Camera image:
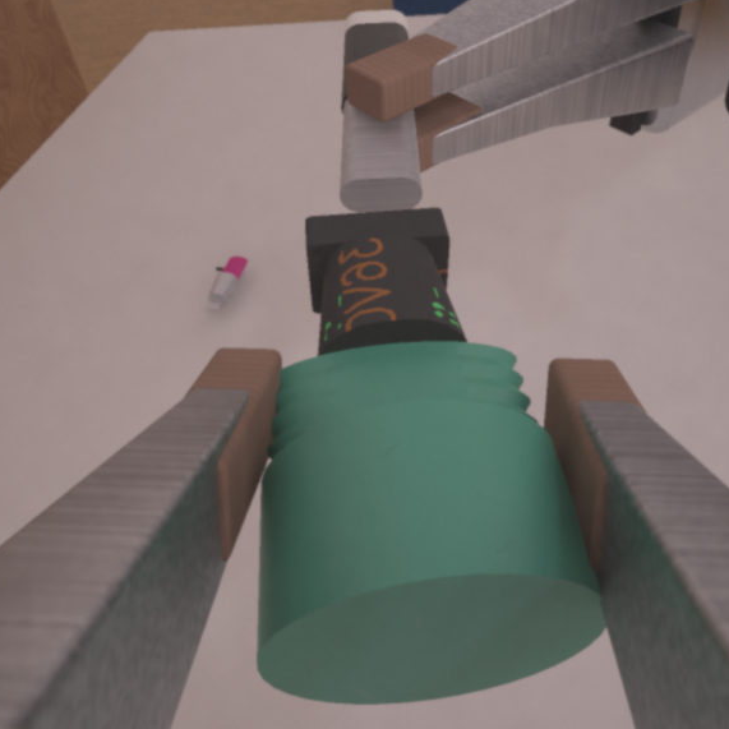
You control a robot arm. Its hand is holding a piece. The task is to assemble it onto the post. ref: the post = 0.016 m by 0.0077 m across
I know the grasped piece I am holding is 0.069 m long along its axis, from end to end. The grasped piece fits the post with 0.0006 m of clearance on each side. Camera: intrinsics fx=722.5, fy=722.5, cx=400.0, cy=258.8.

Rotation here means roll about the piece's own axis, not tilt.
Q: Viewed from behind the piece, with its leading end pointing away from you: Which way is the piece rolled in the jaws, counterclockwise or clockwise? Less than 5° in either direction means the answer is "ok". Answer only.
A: ok
